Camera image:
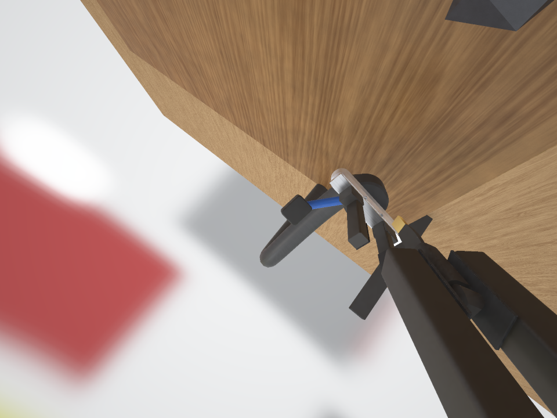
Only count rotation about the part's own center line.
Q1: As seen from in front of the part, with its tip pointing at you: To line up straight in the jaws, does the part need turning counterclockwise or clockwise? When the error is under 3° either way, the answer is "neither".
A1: Clockwise
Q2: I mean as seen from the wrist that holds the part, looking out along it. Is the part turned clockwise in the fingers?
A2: Yes
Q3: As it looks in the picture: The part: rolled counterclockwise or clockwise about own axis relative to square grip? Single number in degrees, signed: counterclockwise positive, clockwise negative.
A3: -23
